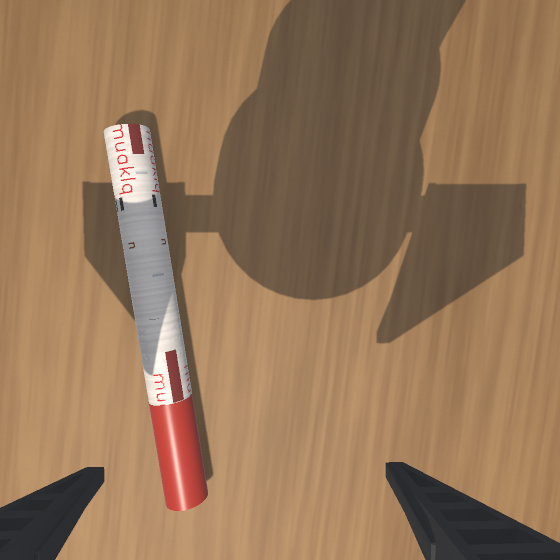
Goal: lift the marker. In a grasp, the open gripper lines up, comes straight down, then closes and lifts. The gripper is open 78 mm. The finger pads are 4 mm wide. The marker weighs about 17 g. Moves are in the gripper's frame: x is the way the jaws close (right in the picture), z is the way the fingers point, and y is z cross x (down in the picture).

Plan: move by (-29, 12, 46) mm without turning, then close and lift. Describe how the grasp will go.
It's held firmly, and lifts cleanly.

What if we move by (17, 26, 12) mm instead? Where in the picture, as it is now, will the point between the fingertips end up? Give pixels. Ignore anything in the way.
(303, 531)

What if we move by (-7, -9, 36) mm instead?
(230, 395)

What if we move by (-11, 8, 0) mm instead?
(206, 501)
